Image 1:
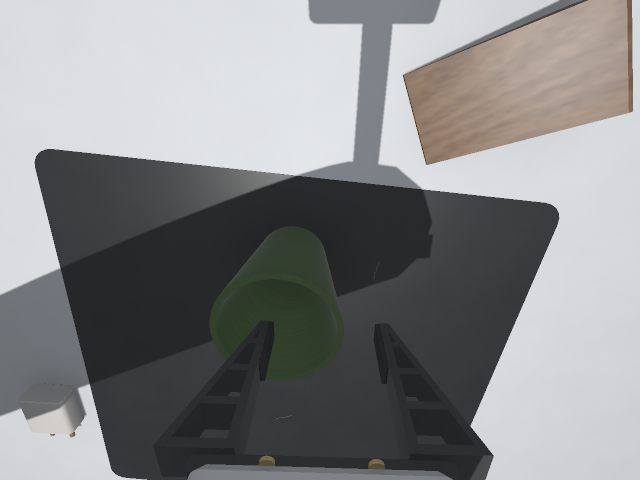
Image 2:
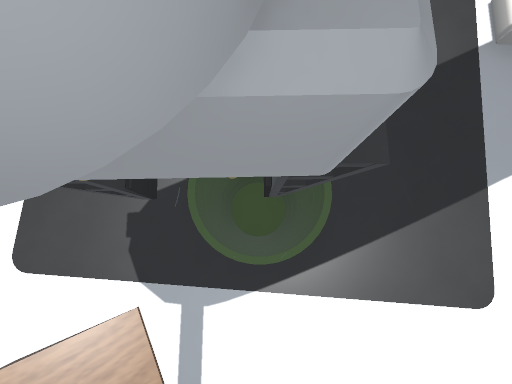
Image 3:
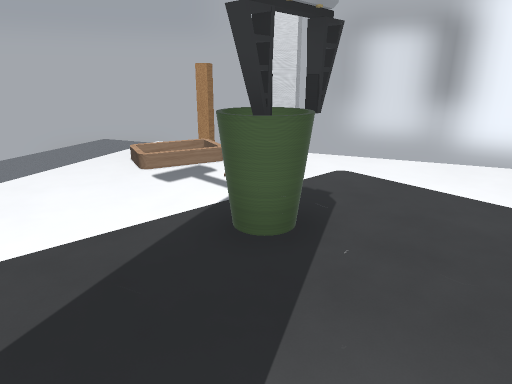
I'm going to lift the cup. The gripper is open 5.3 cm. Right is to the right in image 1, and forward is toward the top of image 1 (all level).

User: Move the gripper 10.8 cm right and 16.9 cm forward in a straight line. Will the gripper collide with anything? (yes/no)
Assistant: yes
